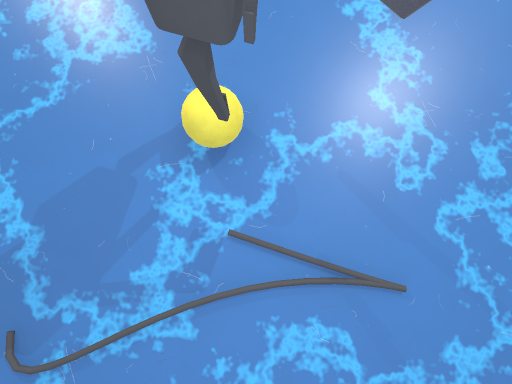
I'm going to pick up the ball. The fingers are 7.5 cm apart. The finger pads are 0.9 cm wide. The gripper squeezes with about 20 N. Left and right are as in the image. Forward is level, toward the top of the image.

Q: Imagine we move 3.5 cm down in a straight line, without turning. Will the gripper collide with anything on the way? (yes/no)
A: yes
